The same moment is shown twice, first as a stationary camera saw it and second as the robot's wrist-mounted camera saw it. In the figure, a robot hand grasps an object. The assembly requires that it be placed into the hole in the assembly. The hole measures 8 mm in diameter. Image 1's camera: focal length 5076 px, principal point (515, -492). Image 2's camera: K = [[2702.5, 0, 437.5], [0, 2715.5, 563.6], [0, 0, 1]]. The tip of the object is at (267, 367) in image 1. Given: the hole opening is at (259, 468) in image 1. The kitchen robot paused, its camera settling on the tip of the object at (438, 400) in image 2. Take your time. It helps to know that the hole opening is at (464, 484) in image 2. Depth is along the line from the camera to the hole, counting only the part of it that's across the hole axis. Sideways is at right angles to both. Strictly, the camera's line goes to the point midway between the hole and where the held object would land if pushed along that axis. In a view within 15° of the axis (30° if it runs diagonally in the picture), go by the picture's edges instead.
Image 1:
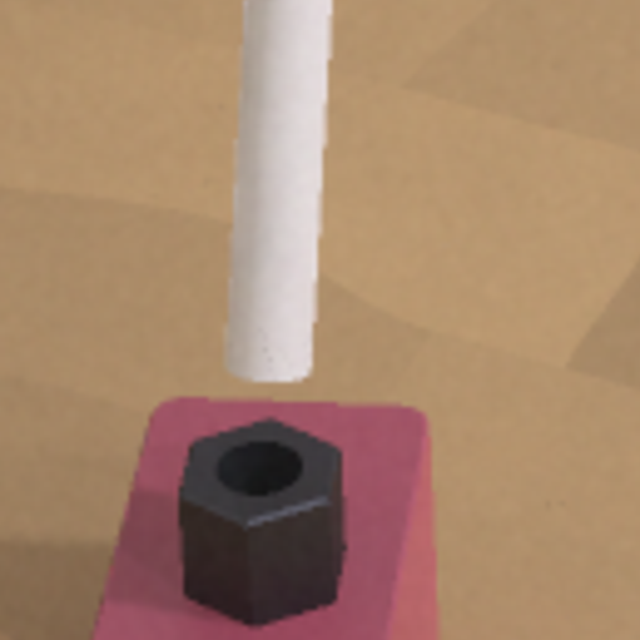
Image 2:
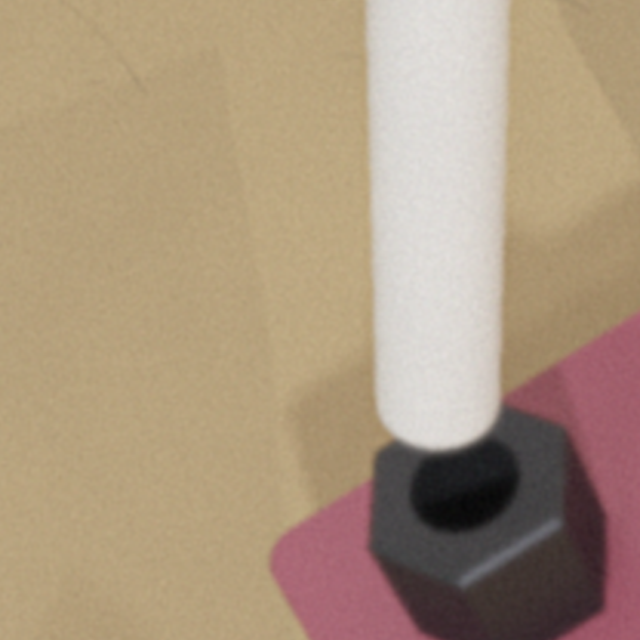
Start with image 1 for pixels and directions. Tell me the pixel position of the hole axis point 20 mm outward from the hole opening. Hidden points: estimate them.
(248, 288)
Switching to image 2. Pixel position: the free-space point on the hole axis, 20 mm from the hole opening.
(371, 311)
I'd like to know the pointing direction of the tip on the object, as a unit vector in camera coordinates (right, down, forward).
[0.00, 0.61, 0.79]
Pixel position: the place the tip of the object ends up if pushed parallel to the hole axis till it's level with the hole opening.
(484, 488)
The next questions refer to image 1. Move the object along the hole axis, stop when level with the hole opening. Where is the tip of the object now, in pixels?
(273, 462)
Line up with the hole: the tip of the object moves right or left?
left
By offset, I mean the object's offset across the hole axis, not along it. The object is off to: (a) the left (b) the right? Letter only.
b
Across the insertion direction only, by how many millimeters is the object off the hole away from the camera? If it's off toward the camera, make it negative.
+1 mm
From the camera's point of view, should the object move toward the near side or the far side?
Toward the near side.
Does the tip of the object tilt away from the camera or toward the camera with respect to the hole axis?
toward
